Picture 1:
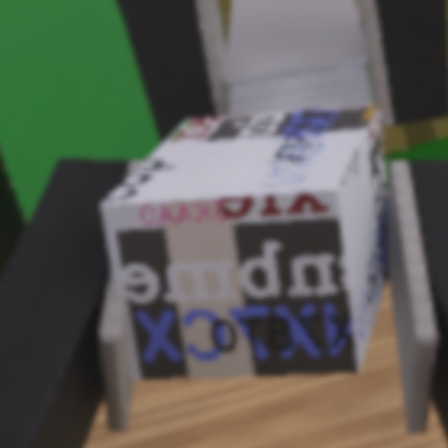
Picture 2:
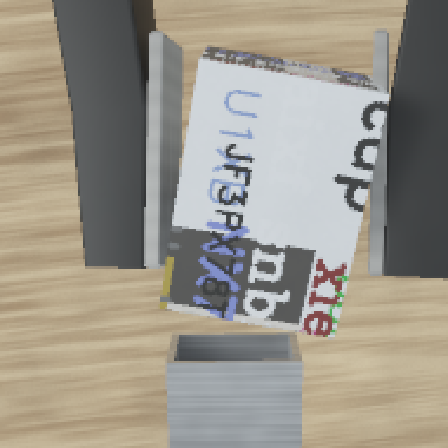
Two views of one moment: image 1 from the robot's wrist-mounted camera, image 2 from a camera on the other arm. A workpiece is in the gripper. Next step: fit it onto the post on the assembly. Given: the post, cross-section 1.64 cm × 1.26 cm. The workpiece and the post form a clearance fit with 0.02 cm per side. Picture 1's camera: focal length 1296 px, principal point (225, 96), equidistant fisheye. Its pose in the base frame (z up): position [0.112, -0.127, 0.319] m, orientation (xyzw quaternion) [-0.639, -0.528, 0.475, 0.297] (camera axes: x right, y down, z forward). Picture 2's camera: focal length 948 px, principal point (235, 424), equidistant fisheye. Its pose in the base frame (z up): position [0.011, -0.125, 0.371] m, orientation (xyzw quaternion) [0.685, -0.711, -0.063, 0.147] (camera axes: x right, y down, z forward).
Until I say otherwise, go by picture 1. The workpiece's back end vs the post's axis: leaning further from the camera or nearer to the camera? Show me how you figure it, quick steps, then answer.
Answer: Leading end at (291, 187)
20 mm back along its center line: (251, 254)
If it were straight, that would be at (294, 272)
The difference has a component of 18.2 px nearer to the camera
At about 9.99 px/mm, that's 18.2 / 9.99 = 1.8 mm
Its back end leans asin(1.8 / 20) = 5° that way, so its leading end points further from the camera
So: Nearer

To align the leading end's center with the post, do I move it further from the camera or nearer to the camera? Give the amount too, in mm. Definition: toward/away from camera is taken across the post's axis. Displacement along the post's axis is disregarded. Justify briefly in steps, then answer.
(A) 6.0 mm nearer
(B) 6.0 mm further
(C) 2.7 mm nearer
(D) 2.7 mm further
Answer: Picture 1: leading end at (291, 187), post at (310, 184)
Picture 2: leading end at (248, 299), post at (234, 346)
Let g be the gap along the axis, d the offset away from picture 1's camera, and s the offset to the right in picture 1
s ≈ -2.0 mm
In picture 1 it looks 0.1 mm out along the axis: 0.38 g + 0.92 d + 0.02 s = 0.1
In picture 2 it looks 5.7 mm out along the axis: 0.96 g + 0.29 d + 0.03 s = 5.7
Solving: g = 6.8 mm, d = -2.7 mm
So: D

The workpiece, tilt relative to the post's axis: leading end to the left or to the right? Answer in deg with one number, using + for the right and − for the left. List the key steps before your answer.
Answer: Leading end at (291, 187)
20 mm back along its center line: (251, 254)
If it were straight, that would be at (294, 272)
The difference has a component of 42.3 px to the left
At about 11.14 px/mm, that's 42.3 / 11.14 = 3.8 mm
Its back end leans asin(3.8 / 20) = 11° that way, so its leading end points to the right
So: 11

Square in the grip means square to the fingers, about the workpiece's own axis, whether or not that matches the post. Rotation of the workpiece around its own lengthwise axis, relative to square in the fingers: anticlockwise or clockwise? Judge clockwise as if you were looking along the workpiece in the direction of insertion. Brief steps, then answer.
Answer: Across its leading end, its midline runs from (198, 193) to (387, 180)
Square in the fingers, that would run from (197, 181) to (387, 193)
So it's rolled about 8° anticlockwise
So: Anticlockwise
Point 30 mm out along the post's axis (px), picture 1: (319, 314)
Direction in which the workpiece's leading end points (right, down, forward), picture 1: [0.23, -0.24, 0.94]
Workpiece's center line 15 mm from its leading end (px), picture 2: (270, 180)
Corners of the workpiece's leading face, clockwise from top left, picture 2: (171, 264), (325, 291), (333, 339), (158, 309)
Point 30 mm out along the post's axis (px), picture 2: (231, 106)
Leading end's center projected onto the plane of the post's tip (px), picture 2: (248, 353)
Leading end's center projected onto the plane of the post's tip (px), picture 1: (290, 162)
